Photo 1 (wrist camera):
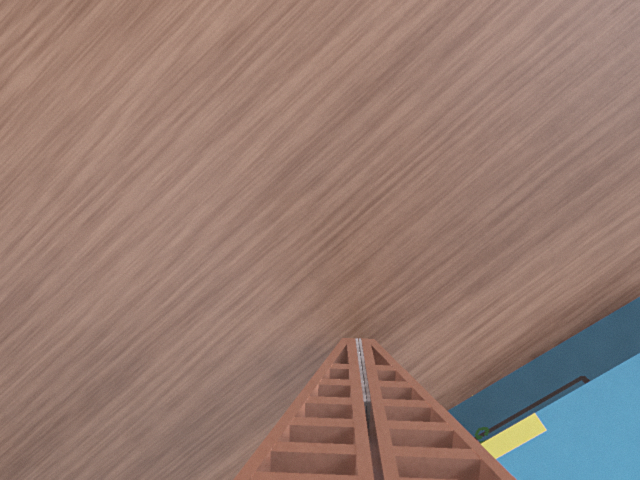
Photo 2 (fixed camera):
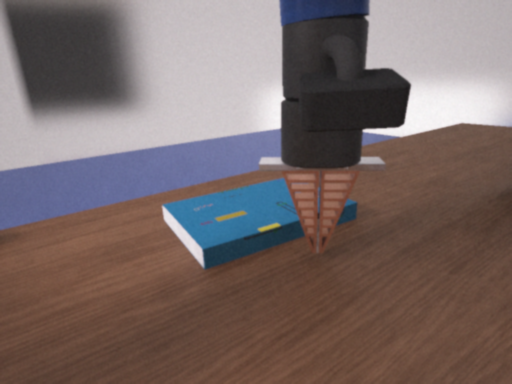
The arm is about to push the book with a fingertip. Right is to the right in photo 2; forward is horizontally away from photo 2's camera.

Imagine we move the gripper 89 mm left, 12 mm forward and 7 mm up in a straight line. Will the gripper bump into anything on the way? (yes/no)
yes
